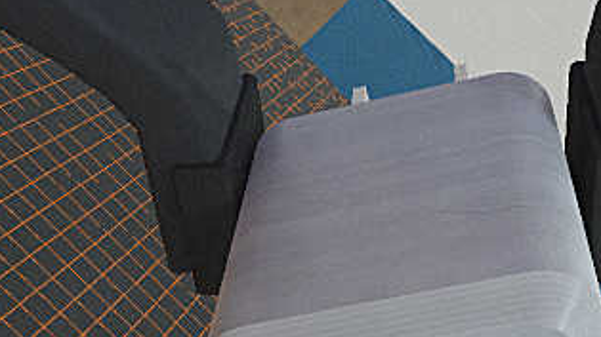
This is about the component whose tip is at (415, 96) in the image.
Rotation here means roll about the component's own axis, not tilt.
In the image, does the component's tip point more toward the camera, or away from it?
away

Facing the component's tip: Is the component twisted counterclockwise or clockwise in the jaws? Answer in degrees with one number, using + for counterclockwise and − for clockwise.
-11
